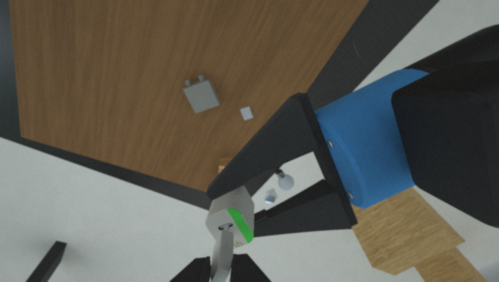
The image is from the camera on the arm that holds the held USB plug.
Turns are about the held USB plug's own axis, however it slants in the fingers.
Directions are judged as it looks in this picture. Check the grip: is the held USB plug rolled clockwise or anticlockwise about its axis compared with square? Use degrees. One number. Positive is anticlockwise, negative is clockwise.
-28
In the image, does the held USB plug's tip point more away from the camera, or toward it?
away
